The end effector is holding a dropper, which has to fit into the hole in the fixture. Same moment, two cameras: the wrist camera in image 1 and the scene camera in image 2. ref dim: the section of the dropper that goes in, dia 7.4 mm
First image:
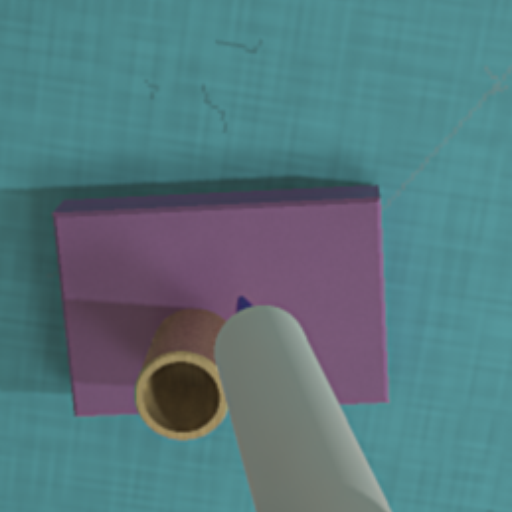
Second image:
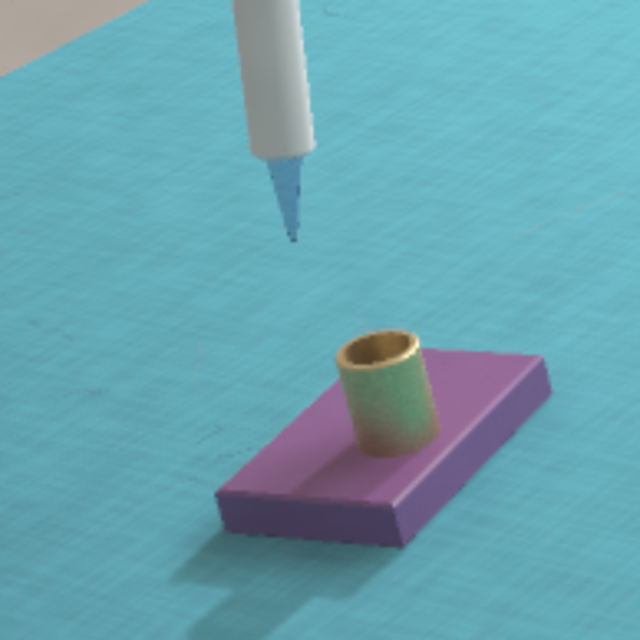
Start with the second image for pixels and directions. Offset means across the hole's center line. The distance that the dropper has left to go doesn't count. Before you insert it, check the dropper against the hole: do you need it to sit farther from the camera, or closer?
Closer
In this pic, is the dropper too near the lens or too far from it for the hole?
Too far
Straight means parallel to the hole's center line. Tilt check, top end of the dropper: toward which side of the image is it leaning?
Right
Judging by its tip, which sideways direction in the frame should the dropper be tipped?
Right
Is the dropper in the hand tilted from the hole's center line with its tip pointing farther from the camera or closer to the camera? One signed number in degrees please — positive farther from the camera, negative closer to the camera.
-10
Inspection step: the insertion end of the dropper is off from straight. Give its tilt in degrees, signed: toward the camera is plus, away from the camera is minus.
10°
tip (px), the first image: (241,300)
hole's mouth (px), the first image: (181,397)
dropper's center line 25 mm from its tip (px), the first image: (266,367)
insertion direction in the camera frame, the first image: [0.00, -0.21, 0.98]
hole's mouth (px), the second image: (376,348)
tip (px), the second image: (293,241)
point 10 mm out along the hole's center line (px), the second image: (365,303)
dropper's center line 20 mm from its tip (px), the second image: (282,145)
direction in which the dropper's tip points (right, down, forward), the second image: [0.05, 0.96, 0.28]
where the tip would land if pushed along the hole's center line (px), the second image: (312,311)
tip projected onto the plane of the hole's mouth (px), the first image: (249,265)
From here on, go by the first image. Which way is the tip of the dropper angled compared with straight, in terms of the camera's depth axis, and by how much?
Away from the camera, 3°
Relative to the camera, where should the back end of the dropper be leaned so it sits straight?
Away from the camera
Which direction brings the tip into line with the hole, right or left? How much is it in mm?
5.6 mm left
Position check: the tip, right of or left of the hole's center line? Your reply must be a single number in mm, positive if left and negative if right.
-5.6
